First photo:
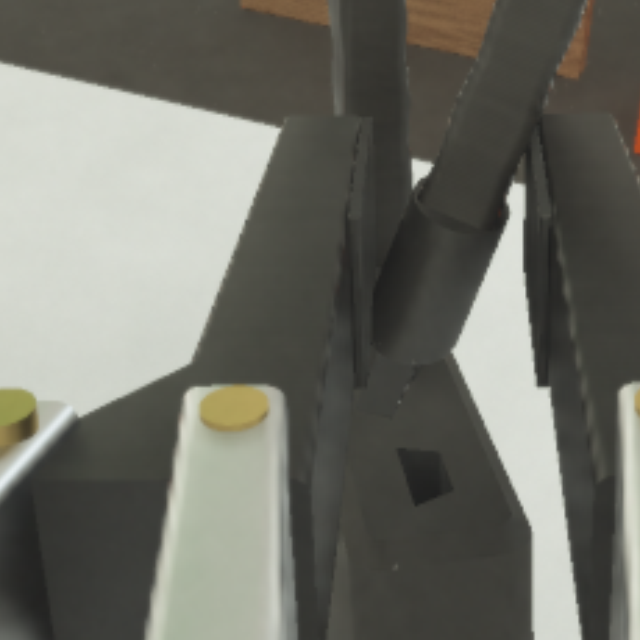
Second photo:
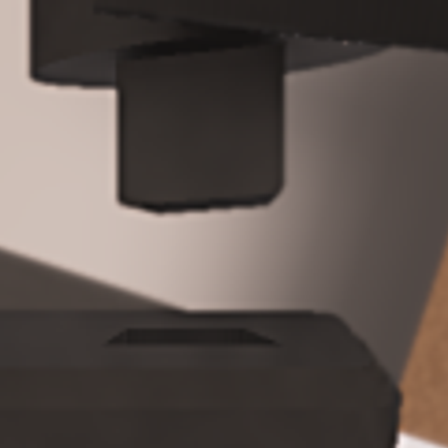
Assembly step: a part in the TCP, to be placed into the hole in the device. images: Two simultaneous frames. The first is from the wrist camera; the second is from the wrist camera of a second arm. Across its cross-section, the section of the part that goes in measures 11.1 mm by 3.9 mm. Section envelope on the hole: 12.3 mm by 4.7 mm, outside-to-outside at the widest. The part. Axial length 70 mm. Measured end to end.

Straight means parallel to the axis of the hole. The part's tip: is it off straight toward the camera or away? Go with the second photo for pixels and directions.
Toward, by 23°.

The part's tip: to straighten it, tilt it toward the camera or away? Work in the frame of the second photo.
Away, by 23°.

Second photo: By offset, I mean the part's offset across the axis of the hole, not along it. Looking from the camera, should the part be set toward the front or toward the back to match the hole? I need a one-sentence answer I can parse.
It should be set toward the back.

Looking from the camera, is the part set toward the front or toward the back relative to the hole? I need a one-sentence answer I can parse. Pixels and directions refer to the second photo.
It is set toward the front.

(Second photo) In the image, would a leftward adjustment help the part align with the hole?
Yes

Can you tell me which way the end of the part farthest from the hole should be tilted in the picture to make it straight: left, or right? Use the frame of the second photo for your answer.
Right

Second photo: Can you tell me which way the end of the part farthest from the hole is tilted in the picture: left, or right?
Left

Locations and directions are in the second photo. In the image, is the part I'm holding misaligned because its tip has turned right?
Yes
